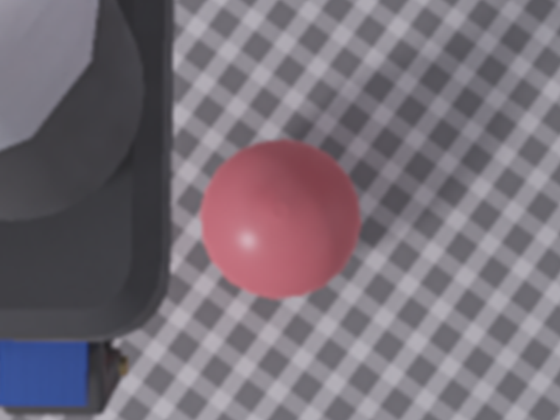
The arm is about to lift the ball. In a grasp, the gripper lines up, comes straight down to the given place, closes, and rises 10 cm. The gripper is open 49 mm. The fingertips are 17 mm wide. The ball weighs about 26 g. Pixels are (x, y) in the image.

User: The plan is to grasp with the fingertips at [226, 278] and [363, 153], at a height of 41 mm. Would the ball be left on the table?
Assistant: Yes.
